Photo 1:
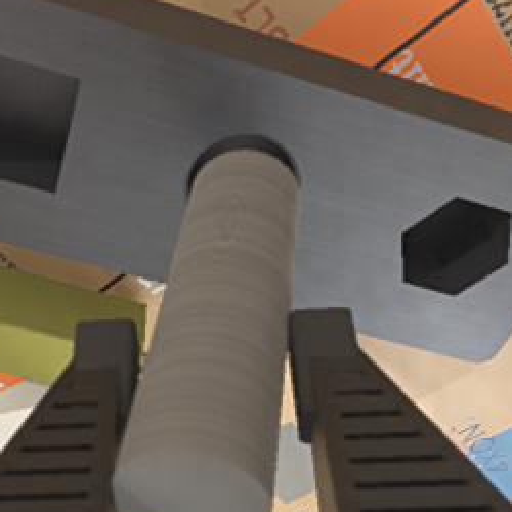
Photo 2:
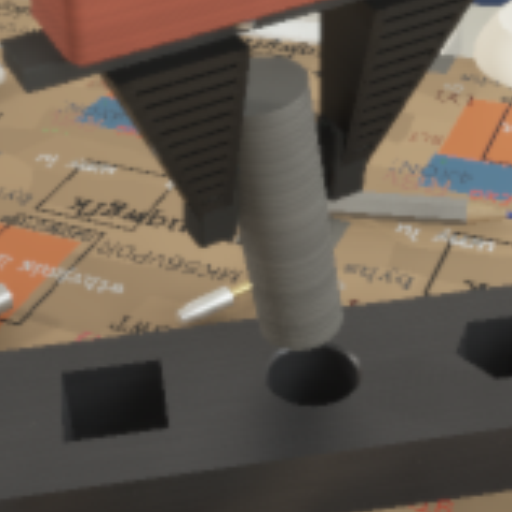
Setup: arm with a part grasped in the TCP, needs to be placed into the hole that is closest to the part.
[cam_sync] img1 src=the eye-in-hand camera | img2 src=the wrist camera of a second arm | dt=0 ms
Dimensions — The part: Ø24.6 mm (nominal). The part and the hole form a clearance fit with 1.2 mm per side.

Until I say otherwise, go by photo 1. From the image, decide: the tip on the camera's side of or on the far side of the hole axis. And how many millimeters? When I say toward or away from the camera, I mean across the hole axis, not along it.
camera's side, 6.0 mm
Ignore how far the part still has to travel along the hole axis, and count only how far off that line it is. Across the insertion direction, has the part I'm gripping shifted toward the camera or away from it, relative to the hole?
It has shifted toward the camera.
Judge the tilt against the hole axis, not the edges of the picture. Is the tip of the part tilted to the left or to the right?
The tip is tilted to the right.
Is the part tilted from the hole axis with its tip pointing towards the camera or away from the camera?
towards
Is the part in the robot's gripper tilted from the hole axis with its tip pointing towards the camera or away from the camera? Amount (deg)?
towards, 3°
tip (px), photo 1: x=245, y=199
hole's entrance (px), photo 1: x=241, y=188
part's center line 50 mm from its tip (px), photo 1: x=217, y=350
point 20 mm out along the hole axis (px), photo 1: x=246, y=230
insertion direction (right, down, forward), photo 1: [0.03, -0.66, 0.75]
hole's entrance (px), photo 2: x=312, y=372
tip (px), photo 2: x=300, y=318
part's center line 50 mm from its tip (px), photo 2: x=277, y=189
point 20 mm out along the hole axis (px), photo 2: x=311, y=320
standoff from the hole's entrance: 16.5 mm
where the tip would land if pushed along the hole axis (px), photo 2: x=302, y=361
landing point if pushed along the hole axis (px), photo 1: x=241, y=166
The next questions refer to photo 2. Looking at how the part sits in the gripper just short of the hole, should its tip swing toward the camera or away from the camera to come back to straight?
Its tip should swing 8° toward the camera.
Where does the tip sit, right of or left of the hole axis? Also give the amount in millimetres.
left, 3.2 mm
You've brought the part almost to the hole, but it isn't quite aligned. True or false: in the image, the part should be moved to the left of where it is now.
False
